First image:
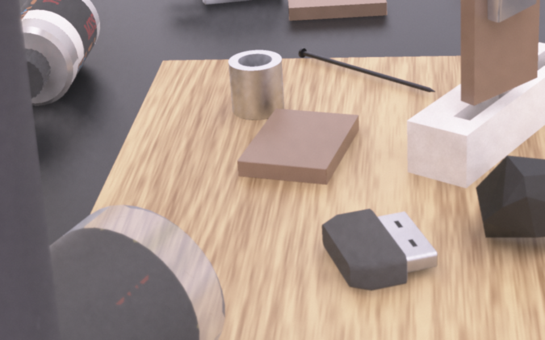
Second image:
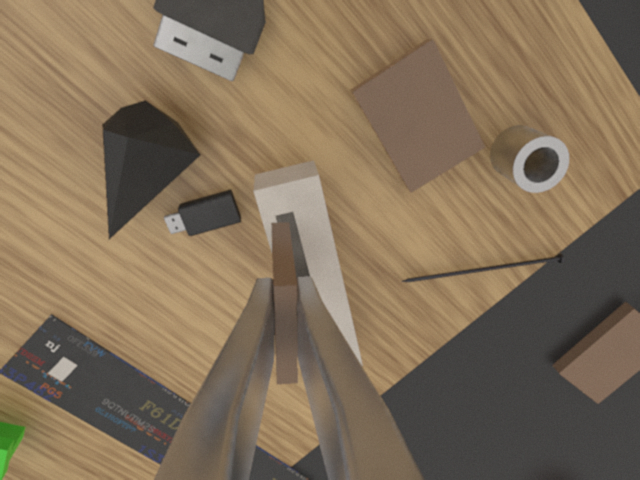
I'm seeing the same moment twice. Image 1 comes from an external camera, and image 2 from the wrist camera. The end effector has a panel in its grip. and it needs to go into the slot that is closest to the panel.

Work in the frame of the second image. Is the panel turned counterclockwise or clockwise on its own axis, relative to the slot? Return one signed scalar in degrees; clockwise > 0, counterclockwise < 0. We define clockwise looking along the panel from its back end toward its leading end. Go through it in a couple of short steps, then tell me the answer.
Across its leading end, its midline runs from (272, 264) to (289, 263)
Matched to the slot, that would run from (272, 266) to (289, 262)
So it's rolled about 13° clockwise
Final answer: 13
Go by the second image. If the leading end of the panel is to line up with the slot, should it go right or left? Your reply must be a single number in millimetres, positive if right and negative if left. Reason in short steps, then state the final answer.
Leading end at (280, 264), slot at (295, 253)
Gap along the axis ≈ 6.0 mm
Pushed straight in, it lands at (280, 257)
Its miss has a component of 14.8 px left
Scale that way ≈ 2.6 px/mm
Offset = 14.8 / 2.6 = 5.7 mm
Final answer: 5.7
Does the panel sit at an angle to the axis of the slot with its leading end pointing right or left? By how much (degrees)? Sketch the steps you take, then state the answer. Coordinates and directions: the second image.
Leading end at (280, 264)
30 mm back along its center line: (284, 306)
If it were straight, that would be at (283, 306)
The difference has a component of 0.9 px right
At about 3.13 px/mm, that's 0.9 / 3.13 = 0.3 mm
Its back end leans asin(0.3 / 30) = 1° that way, so its leading end points left
Final answer: 1 degree left
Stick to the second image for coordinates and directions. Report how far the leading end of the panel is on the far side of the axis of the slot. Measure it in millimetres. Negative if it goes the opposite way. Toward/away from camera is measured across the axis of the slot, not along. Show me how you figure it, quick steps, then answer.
The second image: leading end at (280, 264), slot at (295, 253)
The first image: leading end at (499, 89), slot at (485, 101)
Let g be the gap along the axis, d the offset away from the second image's camera, and s the offset to the right in the second image
s ≈ -5.7 mm
In the second image it looks 3.2 mm out along the axis: 0.43 g + 0.9 d + 0.03 s = 3.2
In the first image it looks 4.3 mm out along the axis: 0.91 g + 0.32 d + 0.25 s = 4.3
Solving: g = 6.0 mm, d = 0.9 mm
Final answer: 0.9
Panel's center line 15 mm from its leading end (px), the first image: (500, 50)
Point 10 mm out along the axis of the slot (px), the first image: (485, 76)
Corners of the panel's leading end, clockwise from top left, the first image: (460, 101), (523, 73), (537, 78), (474, 106)
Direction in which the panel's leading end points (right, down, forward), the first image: [0.07, 0.89, 0.45]
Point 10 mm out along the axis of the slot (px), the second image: (296, 265)
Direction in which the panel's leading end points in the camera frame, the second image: [-0.11, -0.40, 0.91]
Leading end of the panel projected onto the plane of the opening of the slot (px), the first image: (499, 104)
